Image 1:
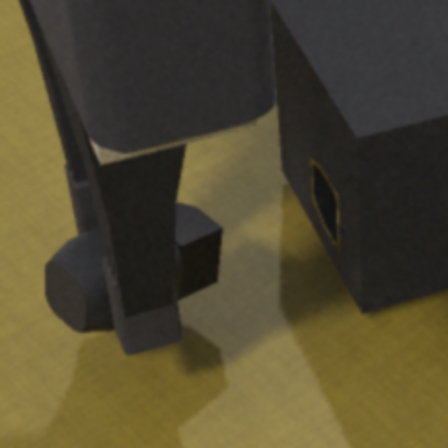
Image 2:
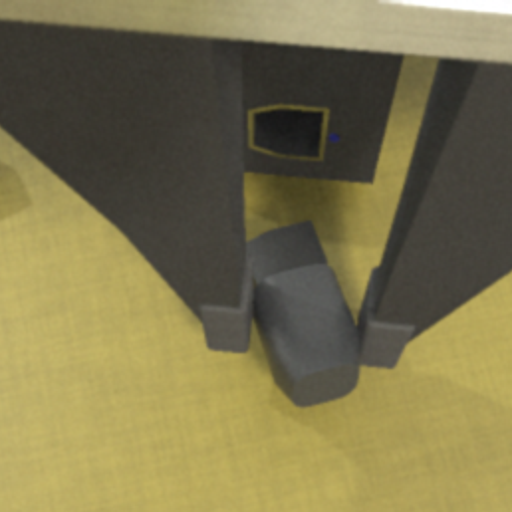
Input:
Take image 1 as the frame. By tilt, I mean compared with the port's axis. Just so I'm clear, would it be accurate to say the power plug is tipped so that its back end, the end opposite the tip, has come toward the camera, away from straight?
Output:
Yes
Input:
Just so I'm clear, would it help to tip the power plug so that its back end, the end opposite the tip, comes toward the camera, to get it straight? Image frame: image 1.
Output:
No
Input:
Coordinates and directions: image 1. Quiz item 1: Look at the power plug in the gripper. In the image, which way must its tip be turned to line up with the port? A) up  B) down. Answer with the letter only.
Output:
B
